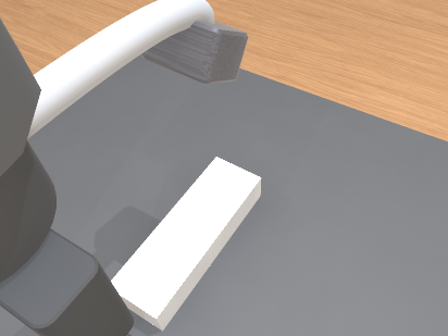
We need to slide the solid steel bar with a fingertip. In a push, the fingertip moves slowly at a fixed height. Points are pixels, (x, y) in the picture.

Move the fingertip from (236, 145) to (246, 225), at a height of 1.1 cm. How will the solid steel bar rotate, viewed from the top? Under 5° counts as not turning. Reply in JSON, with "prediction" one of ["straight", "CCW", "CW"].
{"prediction": "CW"}

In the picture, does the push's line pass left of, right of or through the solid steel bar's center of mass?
Right of it

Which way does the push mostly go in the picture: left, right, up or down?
down
